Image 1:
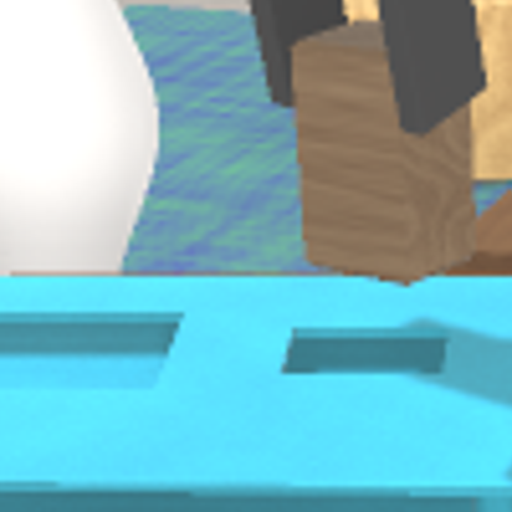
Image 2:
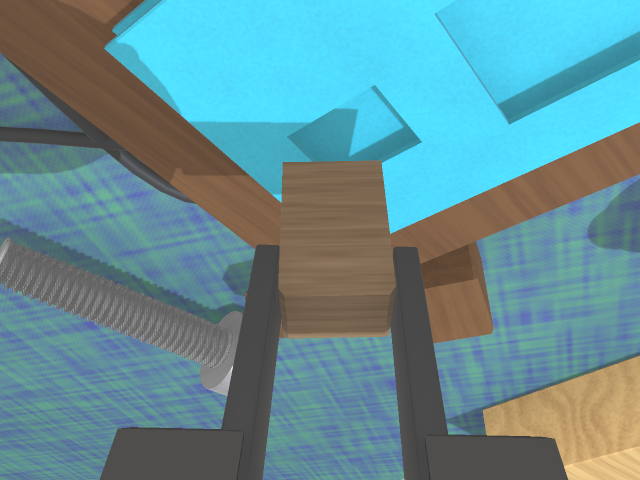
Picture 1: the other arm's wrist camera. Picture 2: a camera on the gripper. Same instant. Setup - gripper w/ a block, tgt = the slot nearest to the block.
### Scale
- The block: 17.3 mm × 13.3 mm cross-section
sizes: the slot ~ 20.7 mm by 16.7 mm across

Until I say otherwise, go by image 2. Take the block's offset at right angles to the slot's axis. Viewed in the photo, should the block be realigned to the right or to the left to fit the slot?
Right

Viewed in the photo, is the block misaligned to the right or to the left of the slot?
Left

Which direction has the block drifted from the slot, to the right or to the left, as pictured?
It has drifted to the left.

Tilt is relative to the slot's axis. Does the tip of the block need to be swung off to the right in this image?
Yes.

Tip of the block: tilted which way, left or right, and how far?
3° to the left

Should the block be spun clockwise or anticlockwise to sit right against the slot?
anticlockwise

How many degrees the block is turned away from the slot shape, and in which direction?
37° clockwise

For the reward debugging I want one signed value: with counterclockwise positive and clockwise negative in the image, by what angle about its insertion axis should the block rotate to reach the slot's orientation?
37°
